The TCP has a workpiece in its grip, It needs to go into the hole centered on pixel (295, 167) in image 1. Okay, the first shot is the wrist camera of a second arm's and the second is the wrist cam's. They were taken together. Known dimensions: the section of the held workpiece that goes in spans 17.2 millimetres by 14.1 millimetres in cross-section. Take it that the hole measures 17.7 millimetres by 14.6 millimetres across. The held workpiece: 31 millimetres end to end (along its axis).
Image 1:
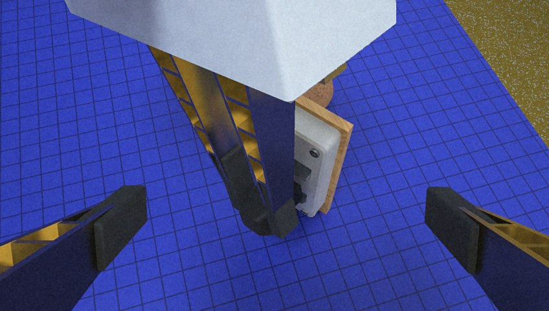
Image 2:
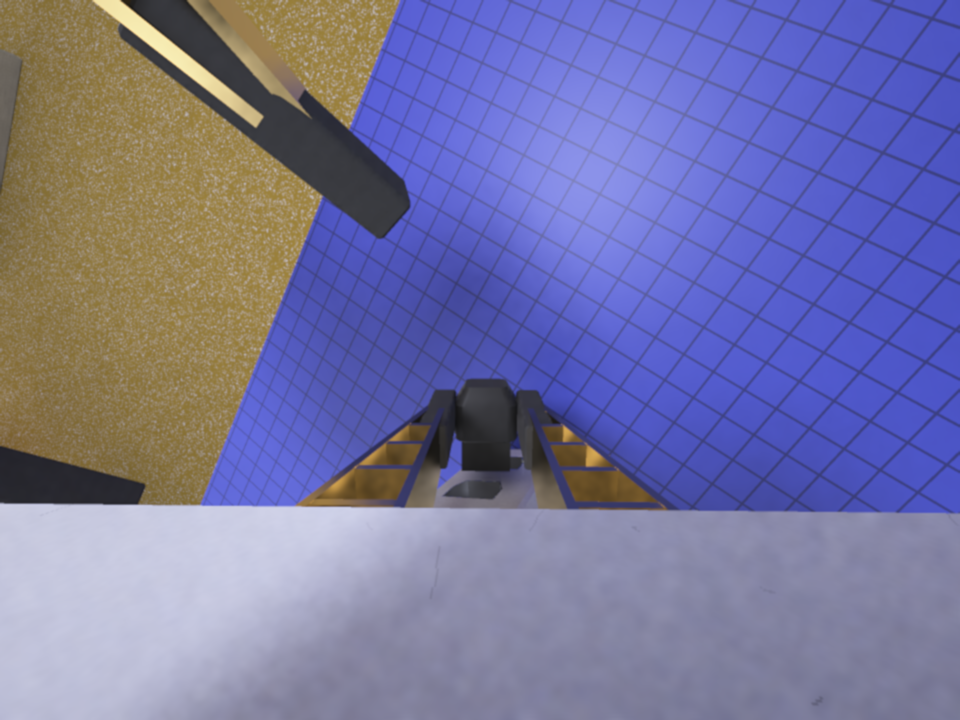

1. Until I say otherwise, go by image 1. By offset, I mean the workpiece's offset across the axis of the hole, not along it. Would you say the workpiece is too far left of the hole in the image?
No
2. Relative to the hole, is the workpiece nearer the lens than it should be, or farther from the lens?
Farther
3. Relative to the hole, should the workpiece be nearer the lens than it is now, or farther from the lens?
Nearer
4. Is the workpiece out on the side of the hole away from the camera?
Yes
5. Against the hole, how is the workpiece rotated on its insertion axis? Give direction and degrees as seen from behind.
Anticlockwise 20°
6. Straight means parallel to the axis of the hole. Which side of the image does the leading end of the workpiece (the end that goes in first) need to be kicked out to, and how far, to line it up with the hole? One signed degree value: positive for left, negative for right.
9°
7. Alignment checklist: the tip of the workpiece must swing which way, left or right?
left
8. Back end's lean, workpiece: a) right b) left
b
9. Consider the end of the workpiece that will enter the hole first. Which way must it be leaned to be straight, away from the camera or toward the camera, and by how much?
Toward the camera, 2°
